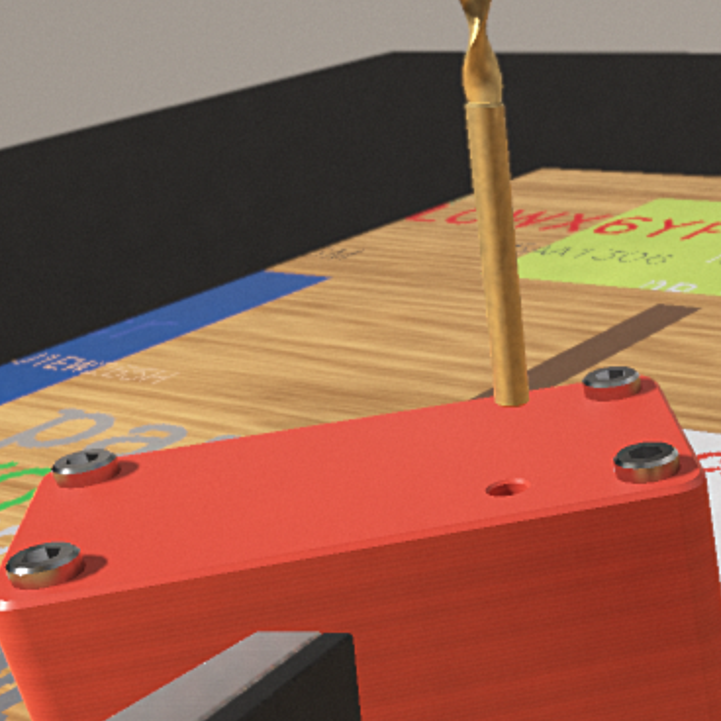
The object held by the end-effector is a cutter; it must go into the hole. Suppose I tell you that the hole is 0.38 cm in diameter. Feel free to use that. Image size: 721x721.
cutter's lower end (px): x=512, y=403
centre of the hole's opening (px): x=507, y=487
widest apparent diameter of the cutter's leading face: 35 px
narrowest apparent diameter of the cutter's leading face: 11 px
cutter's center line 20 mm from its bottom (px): x=491, y=181
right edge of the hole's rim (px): x=526, y=484
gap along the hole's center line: 9.6 mm
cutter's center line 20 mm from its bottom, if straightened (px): x=469, y=183

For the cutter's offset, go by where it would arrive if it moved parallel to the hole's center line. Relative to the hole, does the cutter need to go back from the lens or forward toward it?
Back from the lens, 3.8 mm.

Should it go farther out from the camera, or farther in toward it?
Farther out from the camera, 3.8 mm.

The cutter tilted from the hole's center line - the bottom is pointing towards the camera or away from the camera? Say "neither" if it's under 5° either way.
neither

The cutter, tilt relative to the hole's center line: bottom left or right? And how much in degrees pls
6° left

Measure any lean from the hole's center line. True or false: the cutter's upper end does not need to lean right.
true

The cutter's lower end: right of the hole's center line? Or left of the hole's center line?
right

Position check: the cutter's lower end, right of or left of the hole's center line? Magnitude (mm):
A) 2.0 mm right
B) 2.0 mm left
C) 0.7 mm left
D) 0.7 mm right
A
